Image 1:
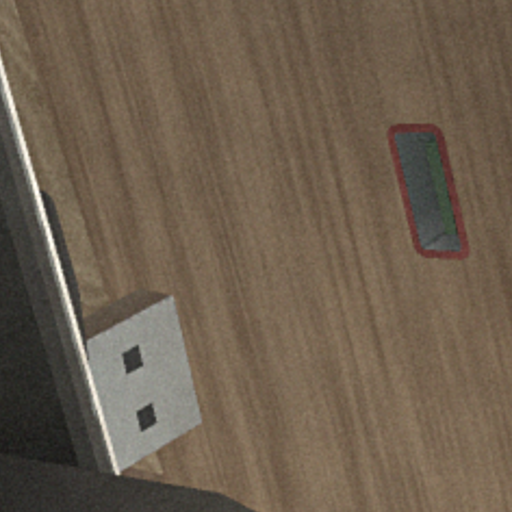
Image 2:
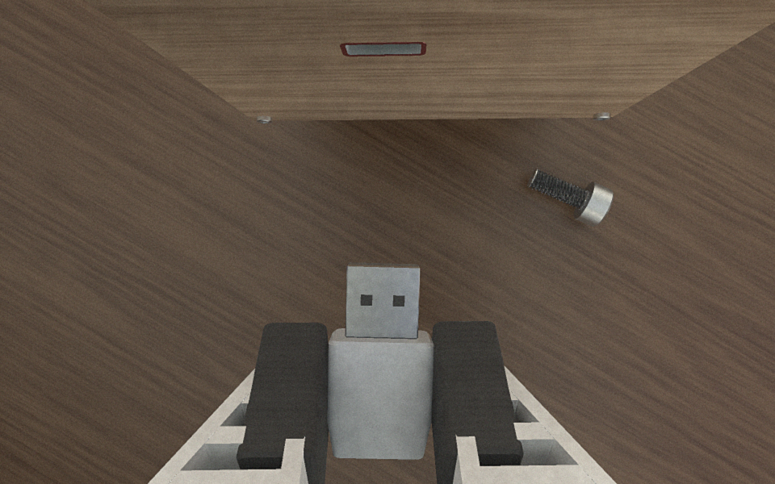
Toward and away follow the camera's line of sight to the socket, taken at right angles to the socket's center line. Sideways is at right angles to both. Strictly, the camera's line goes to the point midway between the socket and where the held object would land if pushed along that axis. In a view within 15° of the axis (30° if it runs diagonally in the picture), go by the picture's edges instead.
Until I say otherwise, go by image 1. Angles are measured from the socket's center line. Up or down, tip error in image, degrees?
Down 3°
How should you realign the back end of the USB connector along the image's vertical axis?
Tilt it down
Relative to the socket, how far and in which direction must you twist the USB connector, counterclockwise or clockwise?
Twist it 4° counterclockwise.
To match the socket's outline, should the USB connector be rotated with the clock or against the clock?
against
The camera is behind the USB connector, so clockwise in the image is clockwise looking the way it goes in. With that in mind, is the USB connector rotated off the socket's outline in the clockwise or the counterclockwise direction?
It's rotated off in the clockwise direction.
